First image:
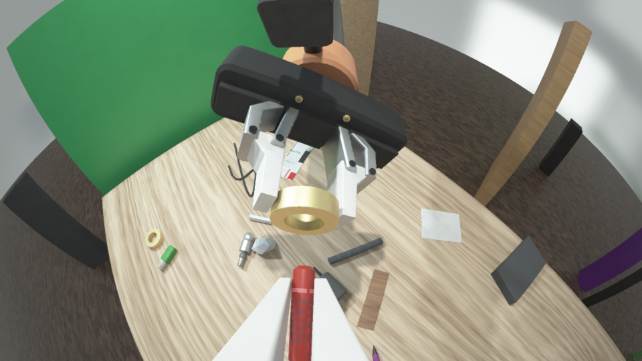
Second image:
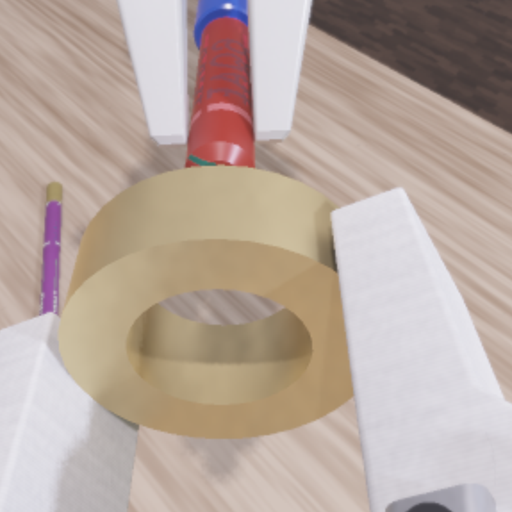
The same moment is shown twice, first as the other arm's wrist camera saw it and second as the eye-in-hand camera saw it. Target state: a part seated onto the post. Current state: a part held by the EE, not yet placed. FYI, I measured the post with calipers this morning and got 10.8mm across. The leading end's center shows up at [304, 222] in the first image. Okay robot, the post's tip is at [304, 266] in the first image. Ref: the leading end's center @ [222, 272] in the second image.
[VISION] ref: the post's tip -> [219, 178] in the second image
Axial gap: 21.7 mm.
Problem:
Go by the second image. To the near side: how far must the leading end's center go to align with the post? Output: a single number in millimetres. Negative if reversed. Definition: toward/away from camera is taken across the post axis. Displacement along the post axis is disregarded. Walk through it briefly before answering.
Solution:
The second image: leading end at [222, 272], post at [219, 178]
The first image: leading end at [304, 222], post at [304, 266]
Let g be the gap along the axis, d the offset away from the second image's camera, and s the offset to the right in the second image
s ≈ 1.1 mm
In the second image it looks 11.2 mm out along the axis: 0.61 g + 0.79 d - 0.01 s = 11.2
In the first image it looks 21.8 mm out along the axis: 0.99 g - 0.13 d - 0.02 s = 21.8
Solving: g = 21.7 mm, d = -2.6 mm
Final answer: -2.6
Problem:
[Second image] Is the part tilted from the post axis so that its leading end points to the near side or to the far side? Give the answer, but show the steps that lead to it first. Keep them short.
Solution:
If it were straight, the part would be seen about 44° from end-on
It's seen about 50° from end-on
Its tail end leans 50 - 44 = 6° to the far side, so its leading end points to the near side
Final answer: near side
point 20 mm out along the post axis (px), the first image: [306, 227]
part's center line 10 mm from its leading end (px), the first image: [305, 205]
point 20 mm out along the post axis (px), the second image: [214, 277]
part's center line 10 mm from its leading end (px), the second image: [219, 344]
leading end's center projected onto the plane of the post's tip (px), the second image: [227, 165]
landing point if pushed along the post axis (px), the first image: [301, 265]
